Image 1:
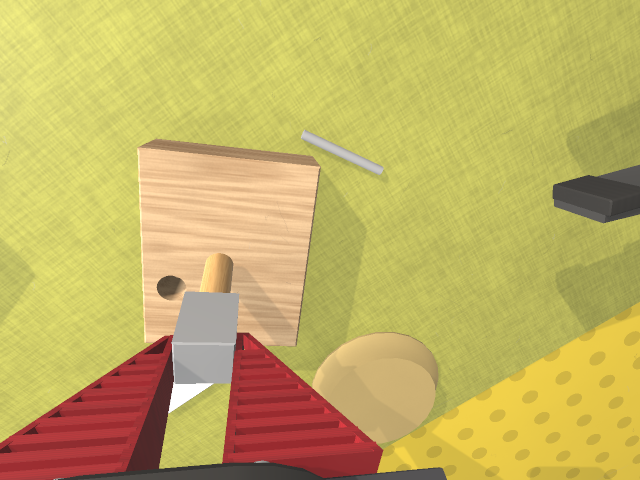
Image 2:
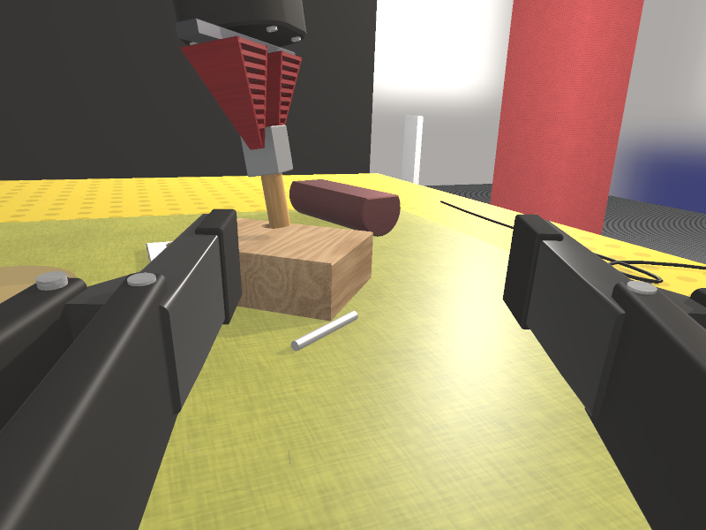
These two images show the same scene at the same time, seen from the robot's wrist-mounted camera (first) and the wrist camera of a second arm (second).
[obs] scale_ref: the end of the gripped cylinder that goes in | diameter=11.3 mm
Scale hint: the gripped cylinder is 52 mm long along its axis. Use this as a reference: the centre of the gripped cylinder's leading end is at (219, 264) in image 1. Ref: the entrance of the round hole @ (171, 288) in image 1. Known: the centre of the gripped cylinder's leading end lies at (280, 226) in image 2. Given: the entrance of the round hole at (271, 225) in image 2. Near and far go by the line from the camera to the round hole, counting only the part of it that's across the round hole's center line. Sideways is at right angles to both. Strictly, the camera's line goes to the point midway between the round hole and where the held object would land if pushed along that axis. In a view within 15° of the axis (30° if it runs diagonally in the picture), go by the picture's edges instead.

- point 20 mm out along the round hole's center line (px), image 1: (160, 313)
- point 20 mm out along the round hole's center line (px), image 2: (270, 192)
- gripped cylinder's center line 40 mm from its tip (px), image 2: (267, 151)
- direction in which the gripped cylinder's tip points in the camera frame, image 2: [0.14, 0.96, 0.26]
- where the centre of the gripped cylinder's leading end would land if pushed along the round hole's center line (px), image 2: (280, 236)
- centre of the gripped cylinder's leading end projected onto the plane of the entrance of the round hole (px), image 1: (220, 258)

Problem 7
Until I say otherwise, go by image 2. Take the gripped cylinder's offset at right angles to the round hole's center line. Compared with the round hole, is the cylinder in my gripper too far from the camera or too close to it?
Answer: It's too close to the camera.

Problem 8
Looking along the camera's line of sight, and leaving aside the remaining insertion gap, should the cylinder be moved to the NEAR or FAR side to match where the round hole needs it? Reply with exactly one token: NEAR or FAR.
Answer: FAR

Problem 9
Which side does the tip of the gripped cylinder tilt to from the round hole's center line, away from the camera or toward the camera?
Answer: toward

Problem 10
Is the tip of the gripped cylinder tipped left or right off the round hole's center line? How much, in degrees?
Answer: right, 9 deg

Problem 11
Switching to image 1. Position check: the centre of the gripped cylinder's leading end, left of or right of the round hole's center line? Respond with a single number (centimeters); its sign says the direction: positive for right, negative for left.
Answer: +1.5
